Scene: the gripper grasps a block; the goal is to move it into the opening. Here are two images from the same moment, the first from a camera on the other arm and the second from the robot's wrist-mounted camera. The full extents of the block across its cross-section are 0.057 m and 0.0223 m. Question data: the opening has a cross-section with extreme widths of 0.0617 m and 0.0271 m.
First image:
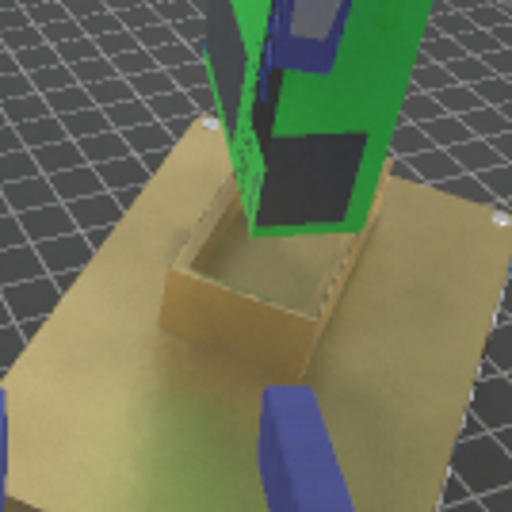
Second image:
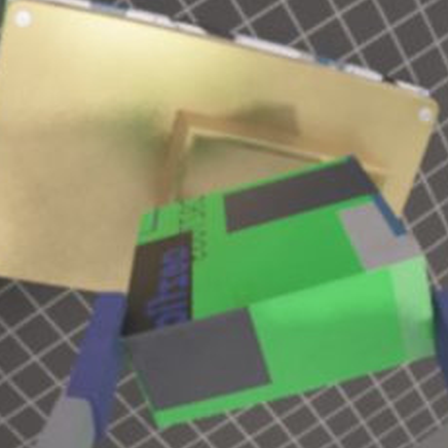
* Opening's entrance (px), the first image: (289, 208)
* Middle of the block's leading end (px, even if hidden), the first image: (276, 137)
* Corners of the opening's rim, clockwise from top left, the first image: (275, 127), (377, 160), (306, 305), (188, 262)
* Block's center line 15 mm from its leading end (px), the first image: (287, 83)
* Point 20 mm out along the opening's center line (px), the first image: (307, 138)
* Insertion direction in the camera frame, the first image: [-0.08, 0.76, 0.64]
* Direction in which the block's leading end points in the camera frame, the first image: [-0.02, 0.66, 0.75]
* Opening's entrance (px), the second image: (281, 200)
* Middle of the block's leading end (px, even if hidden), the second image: (257, 220)
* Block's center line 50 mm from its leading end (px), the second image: (279, 320)
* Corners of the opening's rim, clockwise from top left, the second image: (197, 140), (381, 179), (354, 253), (174, 223)
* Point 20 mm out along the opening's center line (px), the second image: (300, 228)
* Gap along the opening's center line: 29 mm
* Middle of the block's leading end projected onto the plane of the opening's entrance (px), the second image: (235, 180)
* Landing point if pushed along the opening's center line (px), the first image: (252, 241)
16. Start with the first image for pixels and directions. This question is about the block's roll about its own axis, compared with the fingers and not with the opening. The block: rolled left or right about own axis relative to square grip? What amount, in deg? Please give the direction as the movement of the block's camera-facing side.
Right, 15°
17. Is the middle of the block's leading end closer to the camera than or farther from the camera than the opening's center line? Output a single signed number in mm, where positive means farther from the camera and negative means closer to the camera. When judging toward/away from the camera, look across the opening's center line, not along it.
-15
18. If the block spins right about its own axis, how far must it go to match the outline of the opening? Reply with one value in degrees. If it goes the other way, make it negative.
-31
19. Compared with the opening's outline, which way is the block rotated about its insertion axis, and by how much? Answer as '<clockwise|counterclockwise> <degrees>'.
counterclockwise 31
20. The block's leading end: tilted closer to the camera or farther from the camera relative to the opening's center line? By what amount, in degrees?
Farther, 9°
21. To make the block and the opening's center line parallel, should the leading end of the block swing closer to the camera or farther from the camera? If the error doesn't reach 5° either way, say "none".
Closer
